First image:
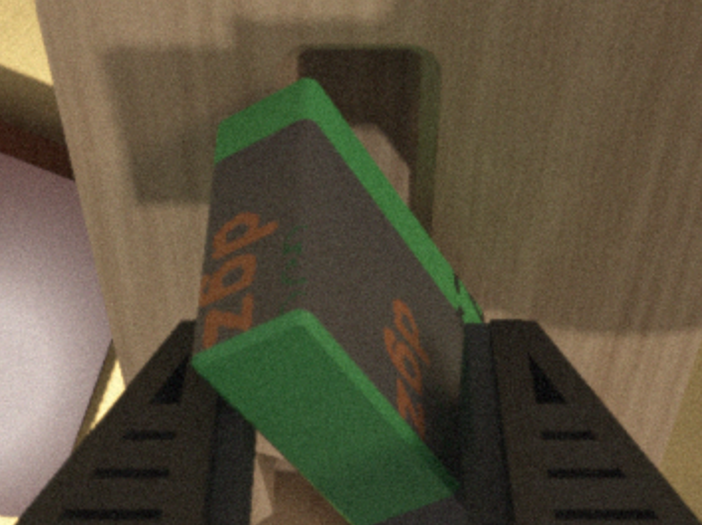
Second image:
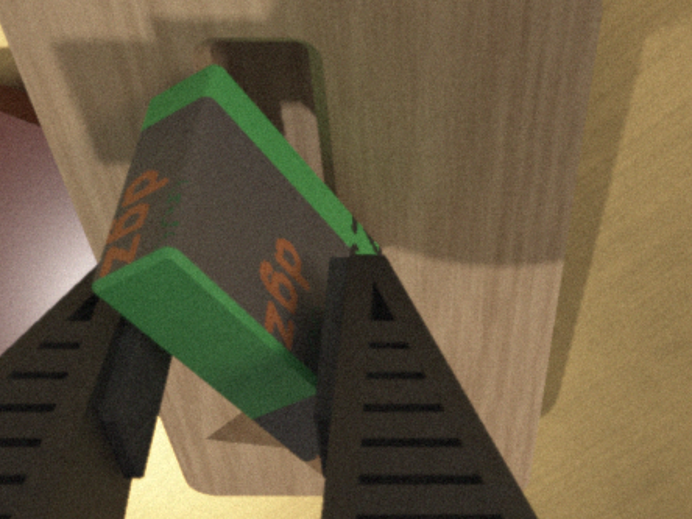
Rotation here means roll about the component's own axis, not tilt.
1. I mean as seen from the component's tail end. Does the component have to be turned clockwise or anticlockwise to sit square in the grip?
clockwise
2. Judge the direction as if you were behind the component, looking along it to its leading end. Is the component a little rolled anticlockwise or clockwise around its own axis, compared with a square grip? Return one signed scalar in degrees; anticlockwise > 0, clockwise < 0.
30.8
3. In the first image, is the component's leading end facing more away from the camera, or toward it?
away
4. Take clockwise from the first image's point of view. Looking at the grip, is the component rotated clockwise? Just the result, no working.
no
